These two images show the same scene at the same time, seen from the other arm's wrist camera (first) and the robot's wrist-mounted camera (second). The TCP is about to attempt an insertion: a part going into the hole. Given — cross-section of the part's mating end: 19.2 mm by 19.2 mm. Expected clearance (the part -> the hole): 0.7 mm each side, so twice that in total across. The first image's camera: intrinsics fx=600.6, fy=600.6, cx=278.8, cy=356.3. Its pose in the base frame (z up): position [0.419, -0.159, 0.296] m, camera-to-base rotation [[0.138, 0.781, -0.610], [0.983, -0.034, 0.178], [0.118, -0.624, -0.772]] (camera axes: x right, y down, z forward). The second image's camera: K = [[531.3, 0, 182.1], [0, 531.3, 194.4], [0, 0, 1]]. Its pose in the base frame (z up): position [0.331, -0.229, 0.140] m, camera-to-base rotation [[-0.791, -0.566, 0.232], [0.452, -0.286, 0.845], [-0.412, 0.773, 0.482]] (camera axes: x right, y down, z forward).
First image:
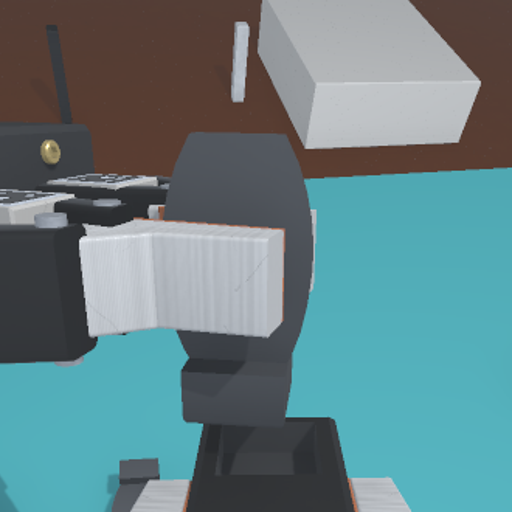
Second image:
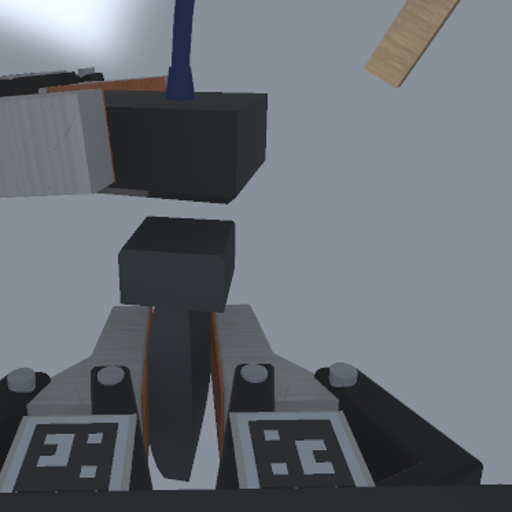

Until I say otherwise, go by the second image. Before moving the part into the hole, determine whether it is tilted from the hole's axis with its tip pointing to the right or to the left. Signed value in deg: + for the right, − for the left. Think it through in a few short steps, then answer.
Tip at [180, 233]
50 mm back along its center line: [183, 446]
If it were straight, that would be at [182, 449]
The difference has a component of 1.3 px to the right
At about 4.56 px/mm, that's 1.3 / 4.56 = 0.3 mm
Its back end leans asin(0.3 / 50) = 0° that way
Final answer: 0

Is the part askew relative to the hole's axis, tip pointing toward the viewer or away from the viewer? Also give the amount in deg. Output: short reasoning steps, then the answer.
Tip at [180, 233]
50 mm back along its center line: [183, 446]
If it were straight, that would be at [182, 449]
The difference has a component of 2.6 px away from the viewer
At about 3.35 px/mm, that's 2.6 / 3.35 = 0.8 mm
Its back end leans asin(0.8 / 50) = 1° that way, so its tip points toward the viewer
Final answer: Toward, 1°

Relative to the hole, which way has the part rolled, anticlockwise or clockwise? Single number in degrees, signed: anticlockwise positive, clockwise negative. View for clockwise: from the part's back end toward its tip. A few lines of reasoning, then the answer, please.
Across its tip, its midline runs from [135, 231] to [228, 236]
Matched to the hole, that would run from [136, 229] to [227, 238]
So it's rolled about 7° clockwise
Final answer: -7

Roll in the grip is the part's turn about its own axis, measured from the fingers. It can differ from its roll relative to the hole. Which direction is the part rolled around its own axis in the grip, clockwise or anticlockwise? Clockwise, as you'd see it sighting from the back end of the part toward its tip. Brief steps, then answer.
Across its tip, its midline runs from [135, 231] to [228, 236]
Square in the fingers, that would run from [133, 234] to [228, 233]
So it's rolled about 12° anticlockwise
Final answer: Anticlockwise

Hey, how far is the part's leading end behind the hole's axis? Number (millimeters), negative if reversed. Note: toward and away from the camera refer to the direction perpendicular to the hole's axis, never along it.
-5.8

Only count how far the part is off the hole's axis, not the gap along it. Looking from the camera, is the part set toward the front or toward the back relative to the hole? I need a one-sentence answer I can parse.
It is set toward the front.
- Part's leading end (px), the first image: [240, 403]
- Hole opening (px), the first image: [268, 446]
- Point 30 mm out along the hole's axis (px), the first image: [267, 307]
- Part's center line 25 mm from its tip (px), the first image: [239, 284]
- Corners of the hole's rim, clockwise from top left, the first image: [222, 422], [314, 421], [322, 474], [214, 475]
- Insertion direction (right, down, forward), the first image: [0.00, 0.92, 0.39]
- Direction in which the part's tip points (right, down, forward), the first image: [-0.02, 0.92, 0.39]
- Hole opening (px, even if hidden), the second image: [180, 180]
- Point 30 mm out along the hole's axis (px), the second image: [182, 316]
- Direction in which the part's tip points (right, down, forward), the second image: [-0.01, -0.96, -0.29]
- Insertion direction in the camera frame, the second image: [-0.01, -0.96, -0.28]
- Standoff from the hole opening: 9.1 mm
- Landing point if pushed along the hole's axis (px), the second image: [180, 188]
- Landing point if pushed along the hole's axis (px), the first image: [241, 442]
